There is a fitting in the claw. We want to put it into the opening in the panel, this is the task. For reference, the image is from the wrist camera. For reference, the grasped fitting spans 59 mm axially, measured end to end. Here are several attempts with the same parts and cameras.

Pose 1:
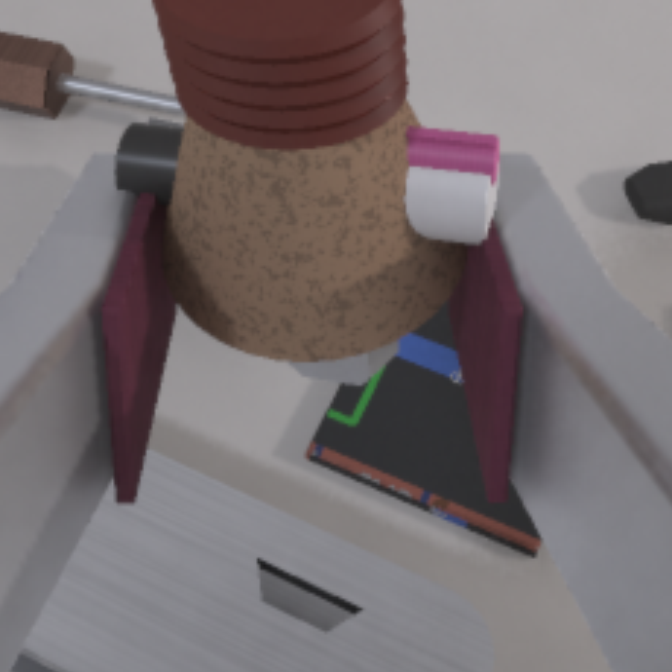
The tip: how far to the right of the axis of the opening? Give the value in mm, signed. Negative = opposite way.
1.7
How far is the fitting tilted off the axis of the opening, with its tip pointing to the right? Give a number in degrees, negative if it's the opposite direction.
8
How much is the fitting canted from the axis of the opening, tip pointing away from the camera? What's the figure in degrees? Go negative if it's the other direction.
1
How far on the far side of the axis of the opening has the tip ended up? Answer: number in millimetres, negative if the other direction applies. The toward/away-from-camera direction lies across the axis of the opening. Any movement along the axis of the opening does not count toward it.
4.1

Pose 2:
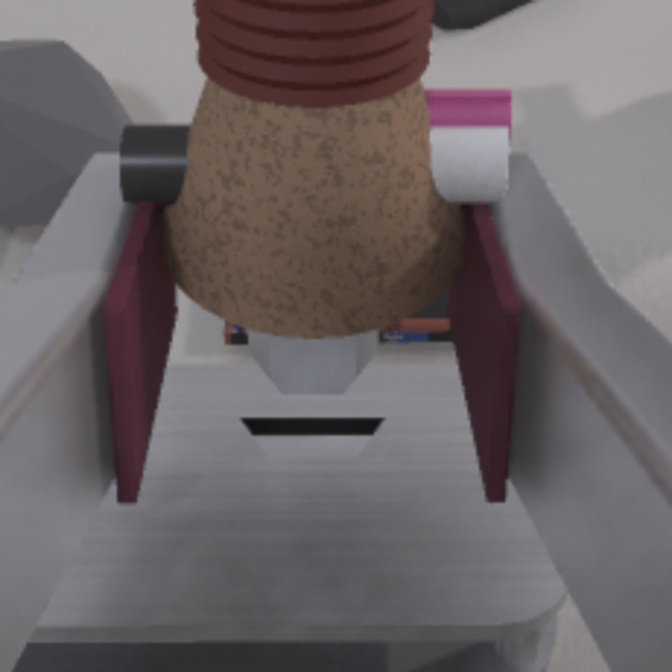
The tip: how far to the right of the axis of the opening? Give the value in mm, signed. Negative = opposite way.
0.0
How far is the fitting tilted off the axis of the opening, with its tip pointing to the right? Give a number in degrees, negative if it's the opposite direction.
0
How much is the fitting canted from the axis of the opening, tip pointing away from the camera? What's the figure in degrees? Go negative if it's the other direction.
0
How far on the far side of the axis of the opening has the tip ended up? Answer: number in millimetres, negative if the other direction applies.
0.0
